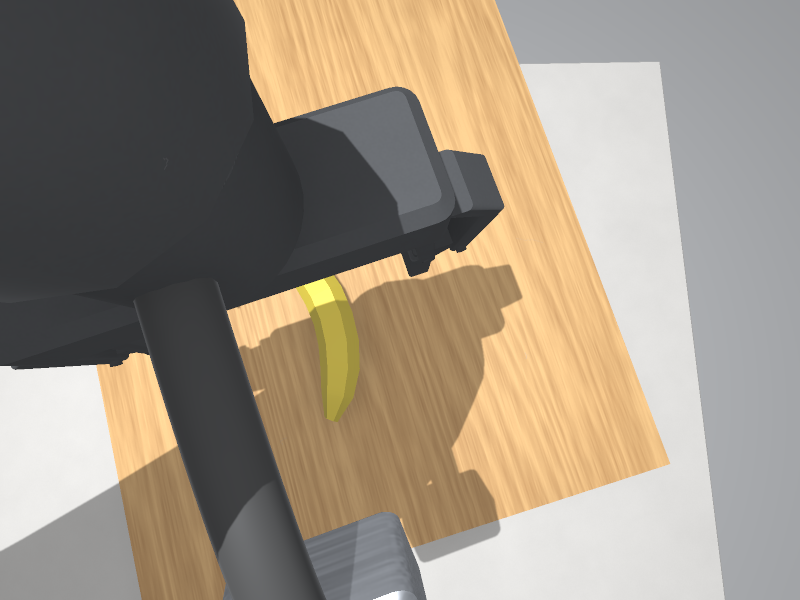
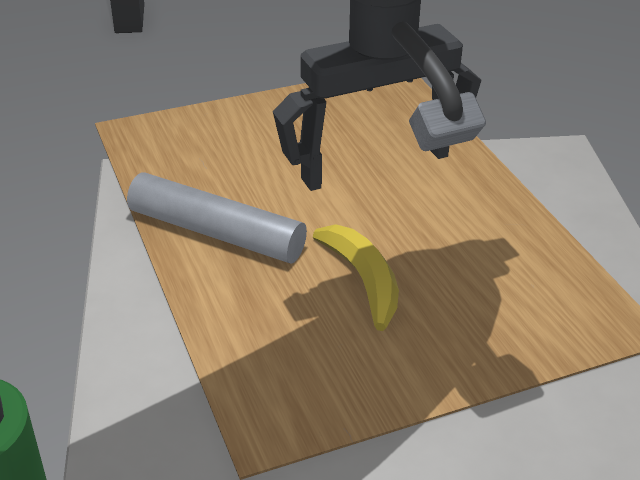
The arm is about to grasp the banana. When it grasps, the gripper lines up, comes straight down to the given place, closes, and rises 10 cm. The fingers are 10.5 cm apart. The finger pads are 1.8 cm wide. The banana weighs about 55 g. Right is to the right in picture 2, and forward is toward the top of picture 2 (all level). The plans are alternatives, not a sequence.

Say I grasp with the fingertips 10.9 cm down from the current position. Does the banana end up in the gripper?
Yes.

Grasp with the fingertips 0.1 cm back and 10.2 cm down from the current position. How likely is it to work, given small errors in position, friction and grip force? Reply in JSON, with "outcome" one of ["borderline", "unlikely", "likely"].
{"outcome": "borderline"}

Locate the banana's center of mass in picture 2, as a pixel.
(365, 266)

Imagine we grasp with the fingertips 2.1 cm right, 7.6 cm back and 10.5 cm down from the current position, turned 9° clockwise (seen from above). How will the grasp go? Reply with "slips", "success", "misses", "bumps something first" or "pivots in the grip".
slips

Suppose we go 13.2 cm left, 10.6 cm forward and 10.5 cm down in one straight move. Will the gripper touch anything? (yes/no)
yes

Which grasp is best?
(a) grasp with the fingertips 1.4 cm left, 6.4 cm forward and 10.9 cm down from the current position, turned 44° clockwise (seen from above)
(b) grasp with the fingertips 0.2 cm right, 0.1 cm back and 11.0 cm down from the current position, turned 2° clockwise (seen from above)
(b)

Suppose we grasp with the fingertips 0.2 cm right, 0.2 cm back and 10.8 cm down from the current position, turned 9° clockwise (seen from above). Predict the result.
It's held firmly, and lifts cleanly.

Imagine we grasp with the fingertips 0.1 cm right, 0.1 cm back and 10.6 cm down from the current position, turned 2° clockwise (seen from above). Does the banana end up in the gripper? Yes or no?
Yes

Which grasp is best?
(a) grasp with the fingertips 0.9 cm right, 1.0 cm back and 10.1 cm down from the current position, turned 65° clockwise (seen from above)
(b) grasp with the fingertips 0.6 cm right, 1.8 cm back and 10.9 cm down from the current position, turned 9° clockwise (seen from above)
(b)

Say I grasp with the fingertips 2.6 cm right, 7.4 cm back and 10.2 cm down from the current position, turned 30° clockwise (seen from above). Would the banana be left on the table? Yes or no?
Yes
